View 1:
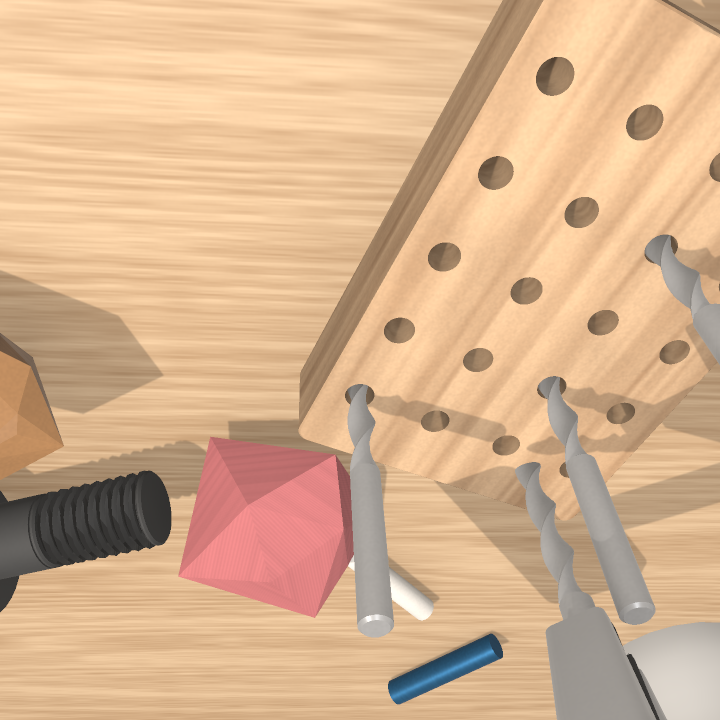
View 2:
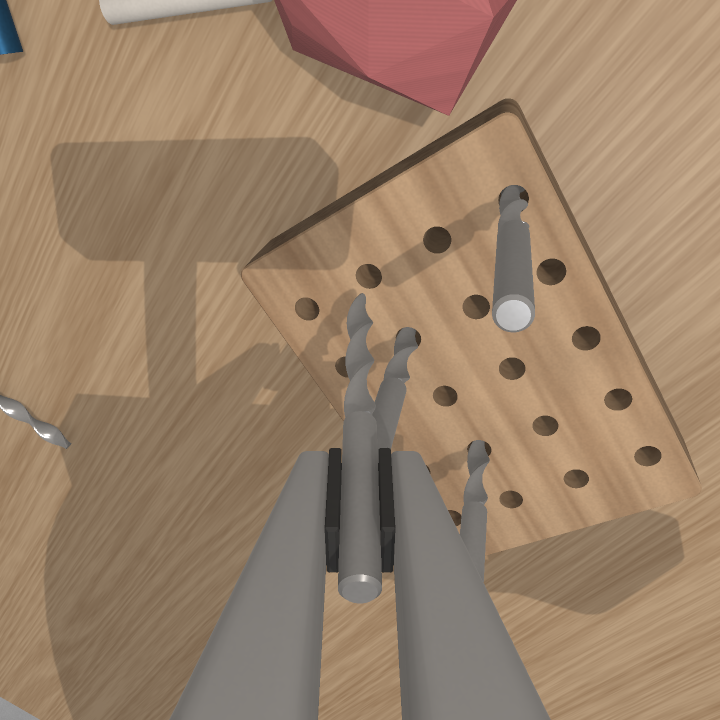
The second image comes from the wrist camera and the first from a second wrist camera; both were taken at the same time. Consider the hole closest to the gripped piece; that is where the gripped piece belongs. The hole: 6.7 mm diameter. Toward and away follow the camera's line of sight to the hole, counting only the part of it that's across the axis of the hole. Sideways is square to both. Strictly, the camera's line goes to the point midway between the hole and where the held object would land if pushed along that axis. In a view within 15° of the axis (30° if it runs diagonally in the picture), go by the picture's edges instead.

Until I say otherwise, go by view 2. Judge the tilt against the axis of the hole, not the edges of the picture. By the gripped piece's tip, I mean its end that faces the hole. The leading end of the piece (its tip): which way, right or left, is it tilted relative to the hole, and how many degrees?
Left, 12°

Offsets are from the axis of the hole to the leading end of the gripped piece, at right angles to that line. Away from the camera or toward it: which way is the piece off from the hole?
away

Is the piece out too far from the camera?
Yes
